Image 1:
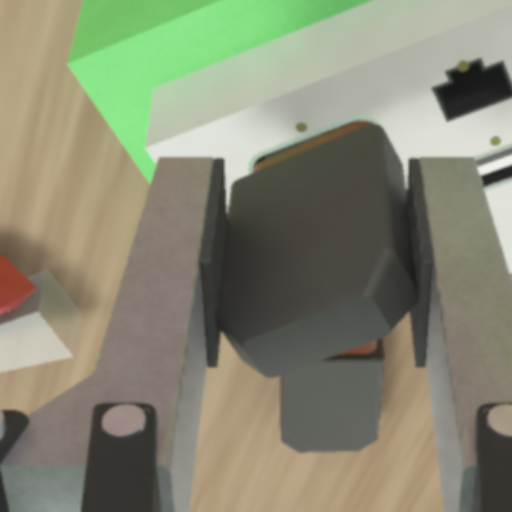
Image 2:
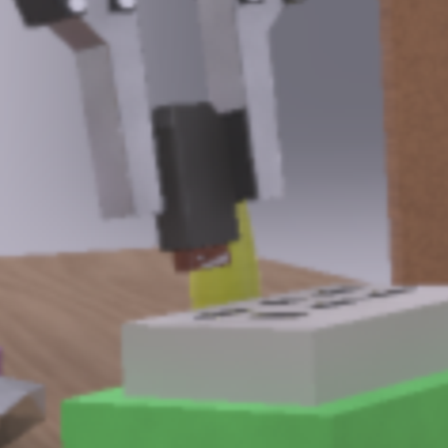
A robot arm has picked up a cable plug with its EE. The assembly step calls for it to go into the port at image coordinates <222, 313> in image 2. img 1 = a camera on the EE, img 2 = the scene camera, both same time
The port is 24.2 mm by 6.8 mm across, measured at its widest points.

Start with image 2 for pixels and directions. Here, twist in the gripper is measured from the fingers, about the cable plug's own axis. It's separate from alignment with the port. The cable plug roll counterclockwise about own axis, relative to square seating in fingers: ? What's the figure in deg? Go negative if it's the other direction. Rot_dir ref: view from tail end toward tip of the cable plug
26.2
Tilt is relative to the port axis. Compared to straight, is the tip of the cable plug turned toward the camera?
Yes
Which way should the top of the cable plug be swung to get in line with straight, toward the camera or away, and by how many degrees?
Toward the camera, 3.1°
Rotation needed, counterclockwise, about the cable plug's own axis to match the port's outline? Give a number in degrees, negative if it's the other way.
-2.5
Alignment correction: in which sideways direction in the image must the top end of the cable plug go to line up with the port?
Right
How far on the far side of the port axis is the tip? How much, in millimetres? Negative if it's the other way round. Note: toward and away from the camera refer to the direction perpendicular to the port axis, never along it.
6.7
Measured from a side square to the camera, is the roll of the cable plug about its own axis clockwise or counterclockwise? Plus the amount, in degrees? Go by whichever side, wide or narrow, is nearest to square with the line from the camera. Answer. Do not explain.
Clockwise, 32.3°
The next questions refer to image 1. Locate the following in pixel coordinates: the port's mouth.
[315, 151]
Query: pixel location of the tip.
[316, 155]
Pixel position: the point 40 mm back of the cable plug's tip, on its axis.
[316, 310]
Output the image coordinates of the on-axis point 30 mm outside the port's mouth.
[323, 265]
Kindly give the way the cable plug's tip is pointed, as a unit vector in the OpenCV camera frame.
[0.00, -0.52, 0.85]
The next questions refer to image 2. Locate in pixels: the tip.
[203, 269]
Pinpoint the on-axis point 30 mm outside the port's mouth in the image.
[218, 203]
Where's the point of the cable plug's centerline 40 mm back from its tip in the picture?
[185, 125]
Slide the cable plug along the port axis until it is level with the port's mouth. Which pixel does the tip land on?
[205, 312]
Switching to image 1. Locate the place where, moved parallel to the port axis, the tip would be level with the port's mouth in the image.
[313, 115]
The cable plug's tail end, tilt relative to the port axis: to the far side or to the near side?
Near side
